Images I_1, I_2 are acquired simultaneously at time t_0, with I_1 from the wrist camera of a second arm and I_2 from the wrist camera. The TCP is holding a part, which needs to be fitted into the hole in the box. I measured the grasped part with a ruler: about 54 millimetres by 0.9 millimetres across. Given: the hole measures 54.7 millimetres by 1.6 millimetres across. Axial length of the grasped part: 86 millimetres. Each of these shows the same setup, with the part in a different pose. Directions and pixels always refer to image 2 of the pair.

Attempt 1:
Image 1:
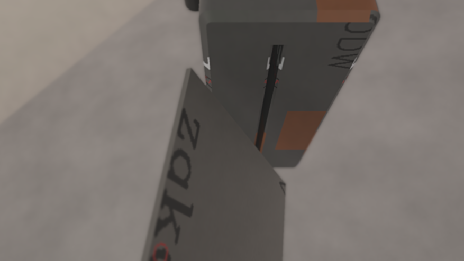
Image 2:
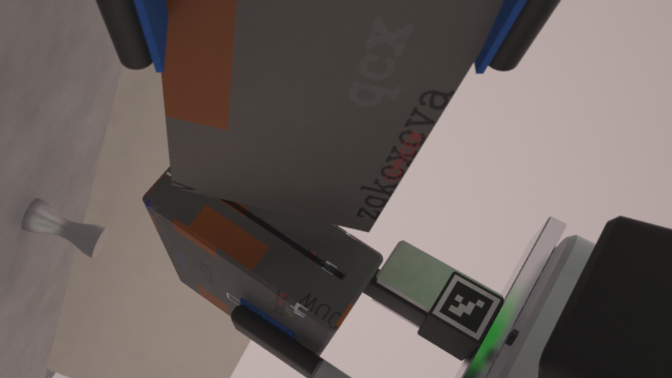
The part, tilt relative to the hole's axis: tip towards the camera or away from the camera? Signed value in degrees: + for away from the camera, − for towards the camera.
-5
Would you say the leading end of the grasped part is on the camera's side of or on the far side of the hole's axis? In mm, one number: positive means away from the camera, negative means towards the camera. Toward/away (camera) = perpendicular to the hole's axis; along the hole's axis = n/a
1
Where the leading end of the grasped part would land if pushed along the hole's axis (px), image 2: (270, 216)

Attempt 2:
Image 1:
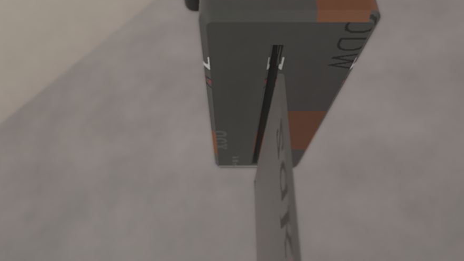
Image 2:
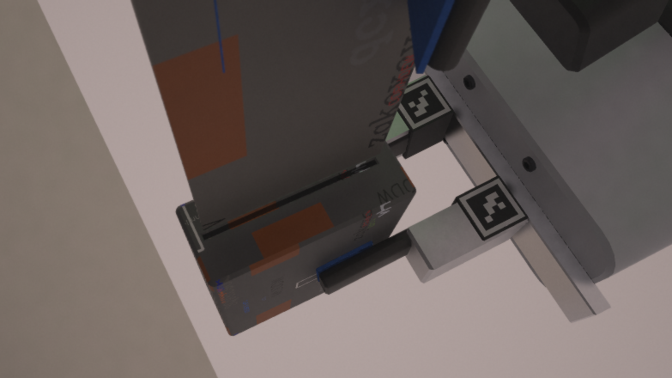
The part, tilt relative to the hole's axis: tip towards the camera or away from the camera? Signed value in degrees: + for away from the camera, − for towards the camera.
0
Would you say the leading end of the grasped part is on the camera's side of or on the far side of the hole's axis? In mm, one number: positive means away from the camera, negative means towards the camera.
0
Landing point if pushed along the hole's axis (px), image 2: (293, 197)
